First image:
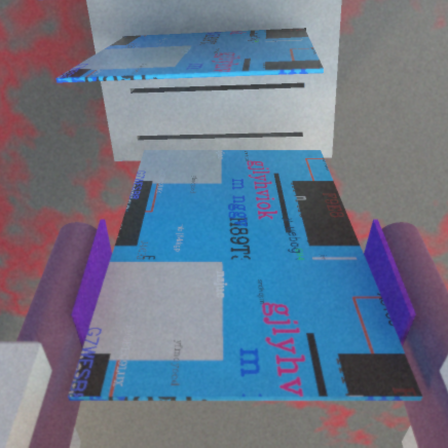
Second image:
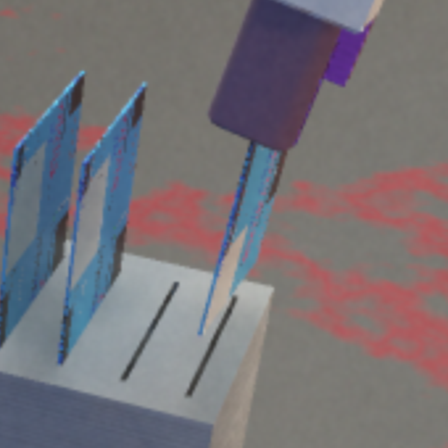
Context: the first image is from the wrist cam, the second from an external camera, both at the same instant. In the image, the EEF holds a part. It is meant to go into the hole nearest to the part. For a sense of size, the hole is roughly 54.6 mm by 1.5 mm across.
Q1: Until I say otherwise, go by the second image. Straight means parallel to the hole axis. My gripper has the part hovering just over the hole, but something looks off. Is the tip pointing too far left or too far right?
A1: Too far left.
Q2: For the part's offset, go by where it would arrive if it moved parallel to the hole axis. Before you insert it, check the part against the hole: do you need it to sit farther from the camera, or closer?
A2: Closer
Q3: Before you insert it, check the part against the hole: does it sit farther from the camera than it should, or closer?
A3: Farther
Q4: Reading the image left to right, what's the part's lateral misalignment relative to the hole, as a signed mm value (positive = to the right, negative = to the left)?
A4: +1.6 mm
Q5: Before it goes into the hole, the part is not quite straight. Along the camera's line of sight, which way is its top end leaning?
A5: Away from the camera
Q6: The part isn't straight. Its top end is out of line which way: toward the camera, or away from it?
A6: away
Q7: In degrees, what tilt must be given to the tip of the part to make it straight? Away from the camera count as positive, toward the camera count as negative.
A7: +4.3°
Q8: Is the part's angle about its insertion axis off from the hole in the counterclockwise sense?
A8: No.
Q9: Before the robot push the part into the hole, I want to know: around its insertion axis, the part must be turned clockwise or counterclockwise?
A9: Counterclockwise
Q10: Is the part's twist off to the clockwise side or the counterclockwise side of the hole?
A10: clockwise
